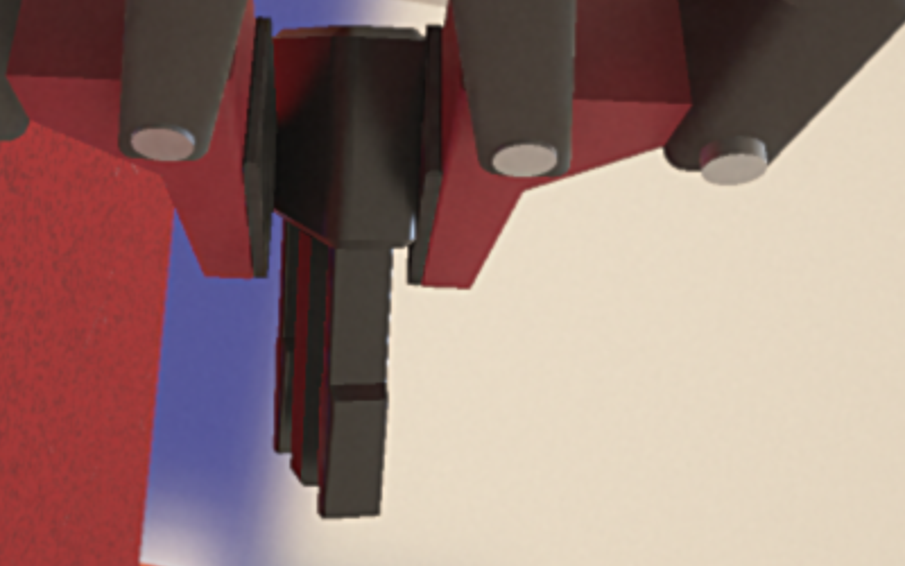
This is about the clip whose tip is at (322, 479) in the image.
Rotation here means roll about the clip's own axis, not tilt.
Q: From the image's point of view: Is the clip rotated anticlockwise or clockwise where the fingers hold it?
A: Anticlockwise
